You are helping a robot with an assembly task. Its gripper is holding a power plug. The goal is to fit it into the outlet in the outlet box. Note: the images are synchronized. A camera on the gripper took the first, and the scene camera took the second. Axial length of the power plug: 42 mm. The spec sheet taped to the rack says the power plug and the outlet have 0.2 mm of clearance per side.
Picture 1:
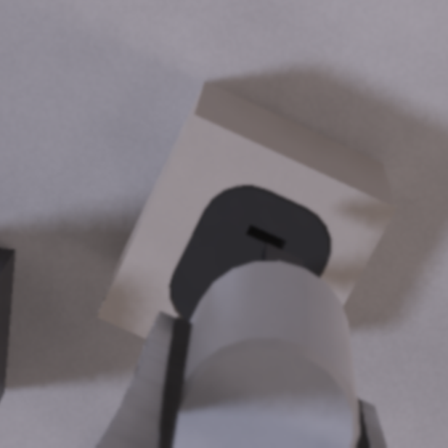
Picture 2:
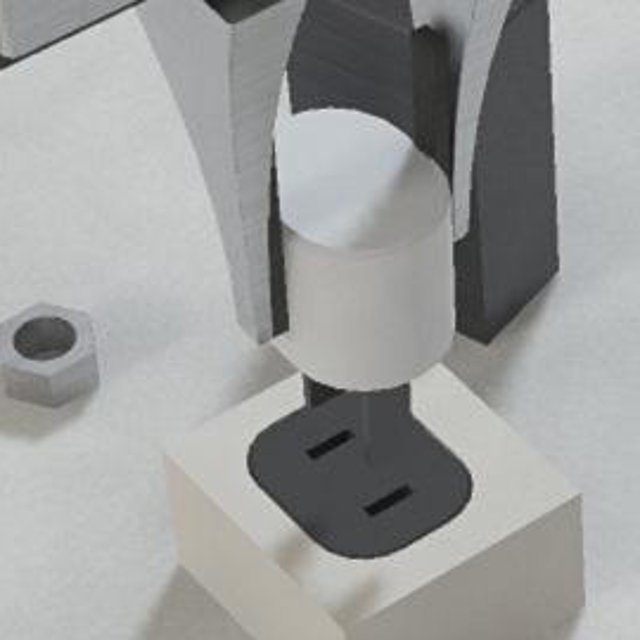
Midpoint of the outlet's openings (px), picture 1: [249, 269]
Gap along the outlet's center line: 12.0 mm
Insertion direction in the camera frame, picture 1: [0.02, -0.23, 0.97]
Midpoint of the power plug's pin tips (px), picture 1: [265, 289]

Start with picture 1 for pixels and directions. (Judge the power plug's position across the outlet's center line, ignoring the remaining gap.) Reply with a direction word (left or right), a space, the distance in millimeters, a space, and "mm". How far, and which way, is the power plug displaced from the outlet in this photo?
right 2.7 mm

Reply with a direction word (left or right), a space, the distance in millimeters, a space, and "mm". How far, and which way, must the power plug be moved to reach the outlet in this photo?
left 2.7 mm
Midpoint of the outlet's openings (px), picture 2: [359, 472]

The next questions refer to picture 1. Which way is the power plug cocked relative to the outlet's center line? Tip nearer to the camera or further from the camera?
Further

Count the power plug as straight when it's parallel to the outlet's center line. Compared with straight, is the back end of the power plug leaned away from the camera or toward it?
Toward the camera
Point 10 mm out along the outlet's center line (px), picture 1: [247, 296]
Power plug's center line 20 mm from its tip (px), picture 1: [261, 352]
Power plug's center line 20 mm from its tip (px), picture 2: [352, 311]
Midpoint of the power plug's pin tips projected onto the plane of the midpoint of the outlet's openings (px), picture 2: [365, 492]
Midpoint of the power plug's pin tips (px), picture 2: [358, 426]

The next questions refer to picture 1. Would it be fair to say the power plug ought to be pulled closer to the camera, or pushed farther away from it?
pushed

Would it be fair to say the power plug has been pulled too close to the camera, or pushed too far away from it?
pulled
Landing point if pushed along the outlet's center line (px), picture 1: [266, 256]
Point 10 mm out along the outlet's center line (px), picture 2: [353, 417]

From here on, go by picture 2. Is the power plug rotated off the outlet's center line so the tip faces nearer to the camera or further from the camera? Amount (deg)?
1° further
